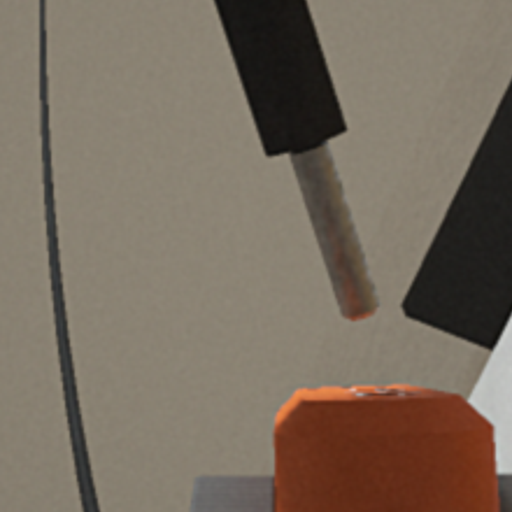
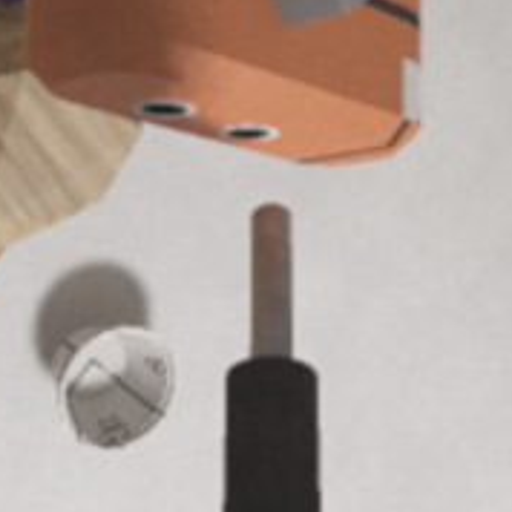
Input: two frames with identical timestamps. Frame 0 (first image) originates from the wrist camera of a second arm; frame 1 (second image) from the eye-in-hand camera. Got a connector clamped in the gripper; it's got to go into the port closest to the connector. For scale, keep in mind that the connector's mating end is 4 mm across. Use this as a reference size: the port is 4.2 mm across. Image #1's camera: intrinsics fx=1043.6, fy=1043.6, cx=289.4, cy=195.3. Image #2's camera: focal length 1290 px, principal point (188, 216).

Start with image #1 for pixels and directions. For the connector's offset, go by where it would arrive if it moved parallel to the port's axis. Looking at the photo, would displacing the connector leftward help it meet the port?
No
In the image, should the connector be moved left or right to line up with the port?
Right
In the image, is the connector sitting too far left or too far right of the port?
Left
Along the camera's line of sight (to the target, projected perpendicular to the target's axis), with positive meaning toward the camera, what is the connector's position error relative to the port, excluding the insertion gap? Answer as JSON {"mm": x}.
{"mm": -2.8}
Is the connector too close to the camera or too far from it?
Too far
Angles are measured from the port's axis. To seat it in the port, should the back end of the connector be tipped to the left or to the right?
right
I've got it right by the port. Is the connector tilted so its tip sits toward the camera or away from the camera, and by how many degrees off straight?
Tip away from the camera, 19°
